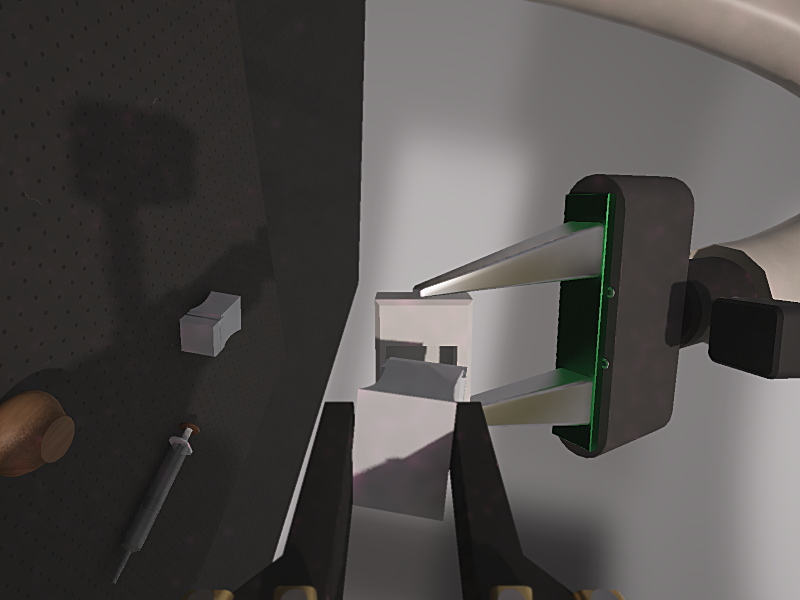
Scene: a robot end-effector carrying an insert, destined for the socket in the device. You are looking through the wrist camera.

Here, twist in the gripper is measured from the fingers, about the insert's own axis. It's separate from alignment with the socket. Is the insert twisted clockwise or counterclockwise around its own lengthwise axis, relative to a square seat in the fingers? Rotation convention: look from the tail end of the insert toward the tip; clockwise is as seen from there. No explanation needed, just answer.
Clockwise
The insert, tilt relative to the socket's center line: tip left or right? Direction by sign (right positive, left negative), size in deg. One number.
9
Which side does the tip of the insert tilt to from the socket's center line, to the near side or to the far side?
Far side
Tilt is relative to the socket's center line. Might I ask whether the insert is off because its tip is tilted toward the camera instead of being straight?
No
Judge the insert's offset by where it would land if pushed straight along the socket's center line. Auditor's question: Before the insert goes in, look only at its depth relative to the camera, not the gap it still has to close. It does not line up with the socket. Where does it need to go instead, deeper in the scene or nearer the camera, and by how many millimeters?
Nearer the camera, 1.7 mm
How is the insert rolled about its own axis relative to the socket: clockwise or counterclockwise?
Clockwise
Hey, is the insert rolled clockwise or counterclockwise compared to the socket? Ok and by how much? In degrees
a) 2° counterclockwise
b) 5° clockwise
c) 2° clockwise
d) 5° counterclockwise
b
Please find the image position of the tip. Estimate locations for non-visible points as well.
(425, 398)
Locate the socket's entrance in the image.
(420, 380)
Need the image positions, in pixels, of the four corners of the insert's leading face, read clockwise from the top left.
(393, 358), (465, 367), (457, 438), (386, 427)
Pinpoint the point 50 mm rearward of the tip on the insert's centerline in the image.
(400, 455)
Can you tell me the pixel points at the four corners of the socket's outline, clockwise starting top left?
(384, 346), (457, 346), (456, 414), (385, 414)
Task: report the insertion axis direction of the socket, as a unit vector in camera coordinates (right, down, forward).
[0.00, -0.20, 0.98]
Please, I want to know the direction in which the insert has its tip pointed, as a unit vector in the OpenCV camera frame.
[0.16, -0.10, 0.98]
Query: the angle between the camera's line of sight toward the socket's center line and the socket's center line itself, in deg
20°
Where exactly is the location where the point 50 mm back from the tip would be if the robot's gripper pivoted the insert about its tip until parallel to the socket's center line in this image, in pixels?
(434, 474)
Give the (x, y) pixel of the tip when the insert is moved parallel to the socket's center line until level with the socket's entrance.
(423, 384)
